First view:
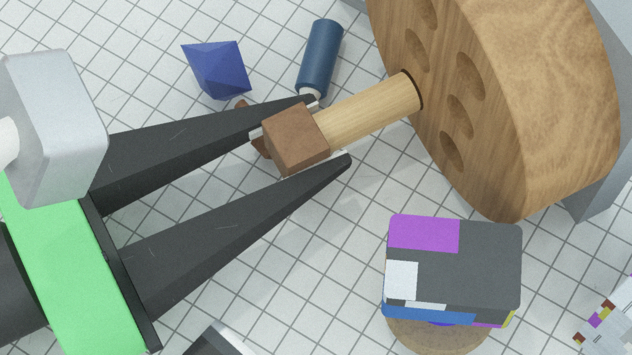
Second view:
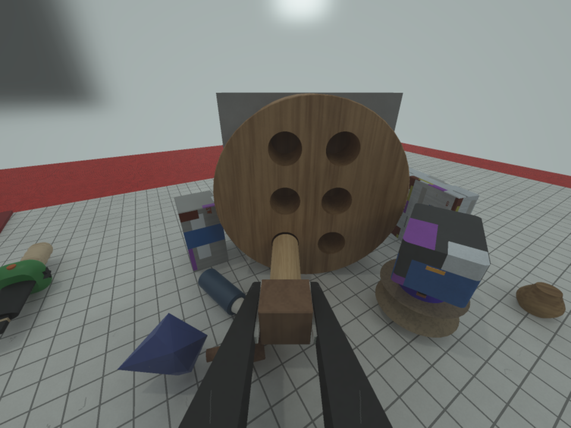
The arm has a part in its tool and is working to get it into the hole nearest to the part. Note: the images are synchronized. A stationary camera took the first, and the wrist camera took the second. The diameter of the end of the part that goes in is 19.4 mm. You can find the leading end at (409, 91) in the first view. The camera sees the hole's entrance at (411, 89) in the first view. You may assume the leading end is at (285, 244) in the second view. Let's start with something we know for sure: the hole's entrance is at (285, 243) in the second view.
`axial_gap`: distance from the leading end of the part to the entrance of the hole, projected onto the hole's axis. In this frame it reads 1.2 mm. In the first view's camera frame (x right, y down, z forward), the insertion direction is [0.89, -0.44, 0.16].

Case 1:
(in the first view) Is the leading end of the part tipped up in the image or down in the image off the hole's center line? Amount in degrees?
0°

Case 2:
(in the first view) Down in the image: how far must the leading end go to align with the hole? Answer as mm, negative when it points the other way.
-0.3

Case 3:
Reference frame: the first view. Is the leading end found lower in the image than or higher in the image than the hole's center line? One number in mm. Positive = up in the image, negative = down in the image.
-0.3

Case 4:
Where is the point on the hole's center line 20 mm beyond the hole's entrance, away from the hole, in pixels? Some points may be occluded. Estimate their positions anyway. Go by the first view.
(373, 108)

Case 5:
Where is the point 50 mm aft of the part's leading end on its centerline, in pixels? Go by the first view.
(313, 138)

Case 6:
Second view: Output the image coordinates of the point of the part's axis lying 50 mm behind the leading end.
(285, 297)

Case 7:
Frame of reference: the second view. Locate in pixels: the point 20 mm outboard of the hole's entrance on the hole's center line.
(285, 260)

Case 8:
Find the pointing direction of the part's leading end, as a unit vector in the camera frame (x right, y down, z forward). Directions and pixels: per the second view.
[0.00, -0.49, 0.87]

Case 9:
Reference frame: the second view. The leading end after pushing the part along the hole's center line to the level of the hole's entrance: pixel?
(285, 243)

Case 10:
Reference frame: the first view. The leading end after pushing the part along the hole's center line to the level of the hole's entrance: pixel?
(411, 90)
